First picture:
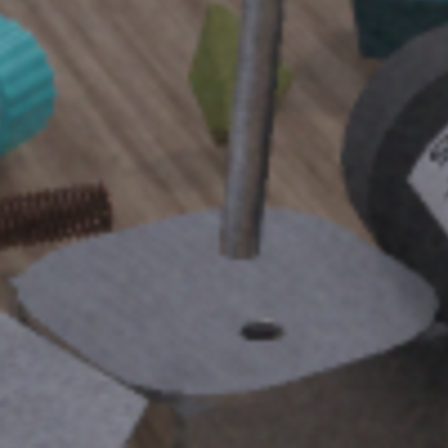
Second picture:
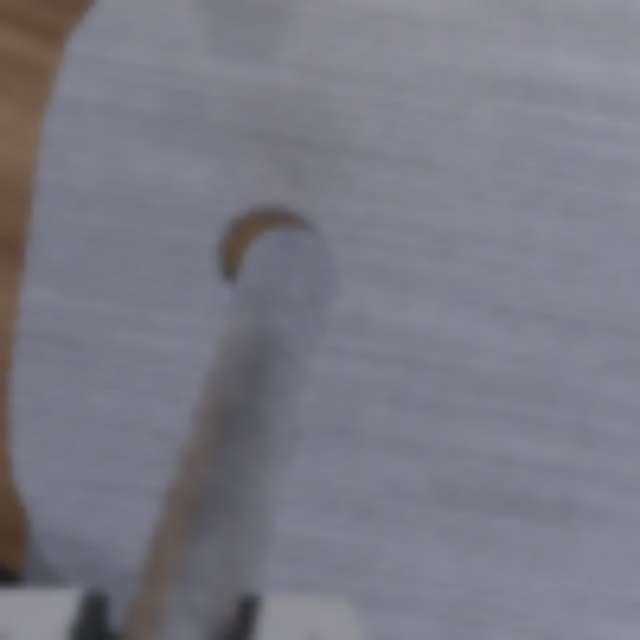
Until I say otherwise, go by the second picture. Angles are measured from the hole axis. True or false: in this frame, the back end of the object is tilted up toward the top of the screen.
False
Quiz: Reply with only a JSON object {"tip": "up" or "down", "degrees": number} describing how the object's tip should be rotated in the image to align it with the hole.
{"tip": "down", "degrees": 4}
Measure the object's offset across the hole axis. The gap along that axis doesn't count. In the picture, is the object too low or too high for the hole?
It's too high in the picture.
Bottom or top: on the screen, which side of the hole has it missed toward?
top
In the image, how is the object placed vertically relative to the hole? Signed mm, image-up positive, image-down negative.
+2.3 mm
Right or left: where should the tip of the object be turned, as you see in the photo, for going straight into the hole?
left
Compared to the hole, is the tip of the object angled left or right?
Right.
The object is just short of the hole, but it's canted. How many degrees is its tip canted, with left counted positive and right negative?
-3°
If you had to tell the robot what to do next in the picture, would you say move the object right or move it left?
I'd say move it left.
